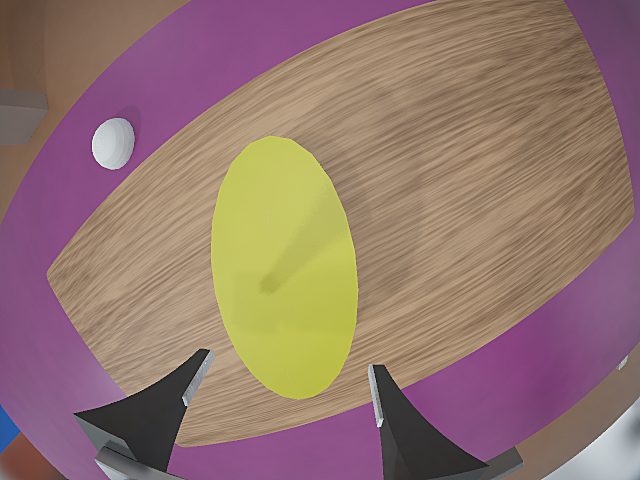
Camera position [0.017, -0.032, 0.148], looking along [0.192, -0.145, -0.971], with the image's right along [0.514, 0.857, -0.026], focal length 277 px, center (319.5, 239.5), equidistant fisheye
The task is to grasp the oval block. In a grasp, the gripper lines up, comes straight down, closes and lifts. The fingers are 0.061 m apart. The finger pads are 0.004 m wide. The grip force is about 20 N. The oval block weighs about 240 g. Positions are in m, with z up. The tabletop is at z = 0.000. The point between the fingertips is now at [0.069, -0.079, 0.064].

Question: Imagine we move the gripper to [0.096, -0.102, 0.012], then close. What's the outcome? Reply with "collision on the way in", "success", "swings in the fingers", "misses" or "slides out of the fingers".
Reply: slides out of the fingers

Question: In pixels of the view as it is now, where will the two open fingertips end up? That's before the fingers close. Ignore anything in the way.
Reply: [244, 347] and [344, 356]
